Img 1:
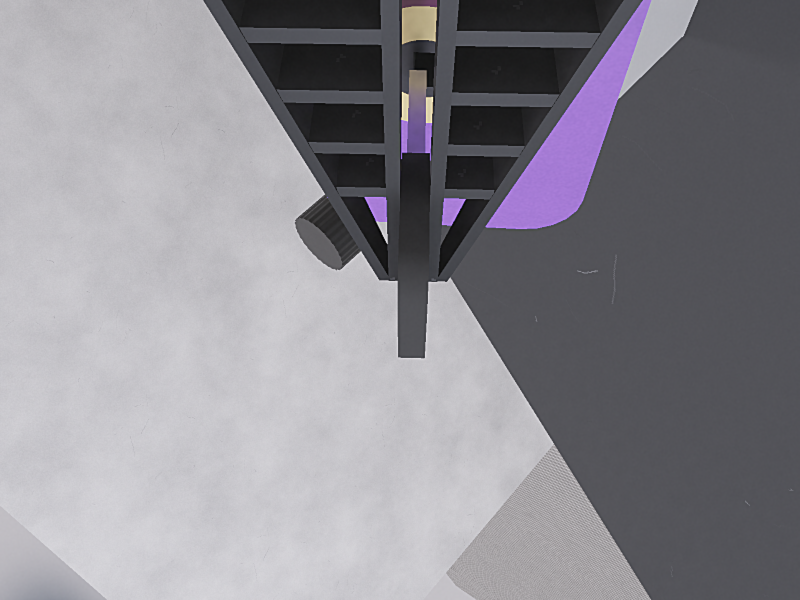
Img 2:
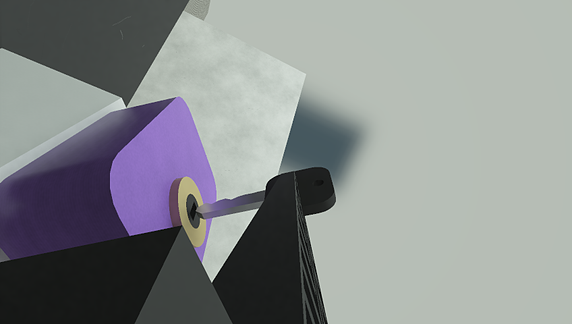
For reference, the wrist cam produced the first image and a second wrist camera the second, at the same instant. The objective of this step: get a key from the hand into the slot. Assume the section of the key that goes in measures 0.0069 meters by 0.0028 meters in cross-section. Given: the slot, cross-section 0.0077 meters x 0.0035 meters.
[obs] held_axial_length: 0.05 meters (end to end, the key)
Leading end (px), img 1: (417, 75)
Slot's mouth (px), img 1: (423, 69)
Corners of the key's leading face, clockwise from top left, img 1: (409, 70), (426, 70), (425, 80), (409, 79)
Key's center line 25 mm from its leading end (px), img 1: (415, 186)
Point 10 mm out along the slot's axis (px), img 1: (420, 114)
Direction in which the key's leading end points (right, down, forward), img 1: [0.03, -0.83, 0.55]
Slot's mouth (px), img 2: (193, 211)
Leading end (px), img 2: (197, 212)
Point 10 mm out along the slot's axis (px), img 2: (219, 205)
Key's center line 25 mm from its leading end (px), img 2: (262, 198)
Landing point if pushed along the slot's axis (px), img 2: (194, 213)
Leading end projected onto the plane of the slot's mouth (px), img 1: (418, 69)
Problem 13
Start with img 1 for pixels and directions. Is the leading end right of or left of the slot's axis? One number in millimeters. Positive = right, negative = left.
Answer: -0.9
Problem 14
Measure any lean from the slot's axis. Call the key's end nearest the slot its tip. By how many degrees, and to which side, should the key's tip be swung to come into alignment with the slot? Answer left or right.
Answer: 2 degrees, right
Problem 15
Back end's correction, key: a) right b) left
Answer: b
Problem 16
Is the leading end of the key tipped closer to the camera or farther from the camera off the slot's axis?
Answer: Farther
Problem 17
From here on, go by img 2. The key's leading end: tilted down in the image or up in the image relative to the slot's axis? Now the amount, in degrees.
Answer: 1° up
